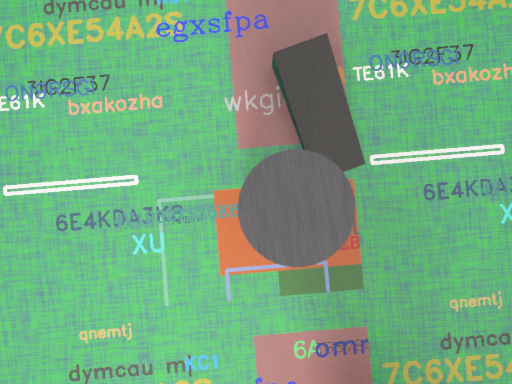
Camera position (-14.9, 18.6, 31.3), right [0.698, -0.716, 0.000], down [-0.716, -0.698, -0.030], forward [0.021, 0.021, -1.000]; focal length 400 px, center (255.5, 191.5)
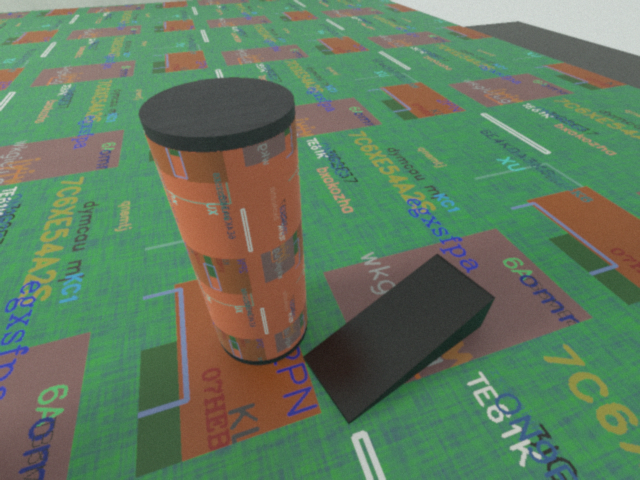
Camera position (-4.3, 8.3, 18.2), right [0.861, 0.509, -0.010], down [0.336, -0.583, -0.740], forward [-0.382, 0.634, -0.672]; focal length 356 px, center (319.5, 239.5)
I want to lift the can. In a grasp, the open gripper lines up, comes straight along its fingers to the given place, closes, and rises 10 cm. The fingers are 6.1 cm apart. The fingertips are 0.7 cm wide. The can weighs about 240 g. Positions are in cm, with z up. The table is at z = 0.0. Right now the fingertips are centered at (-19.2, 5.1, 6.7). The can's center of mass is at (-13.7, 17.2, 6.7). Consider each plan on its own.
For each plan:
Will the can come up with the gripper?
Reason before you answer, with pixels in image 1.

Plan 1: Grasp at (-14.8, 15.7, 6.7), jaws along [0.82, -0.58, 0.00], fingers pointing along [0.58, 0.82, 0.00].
Open fingertips: (242, 245) and (339, 227)
Their height above the table: 6.7 cm
Way in: clear.
The fingers overlap it by 0.8 cm from their tips.
They meet a corner or a slope.
That's too steep for friction to hold.
Answer: No.

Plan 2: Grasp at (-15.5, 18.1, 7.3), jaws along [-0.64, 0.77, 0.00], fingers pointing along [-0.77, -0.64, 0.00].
Open fingertips: (205, 213) and (306, 221)
Their height above the table: 7.3 cm
Way in: a finger hits the can at (311, 171).
Answer: No.
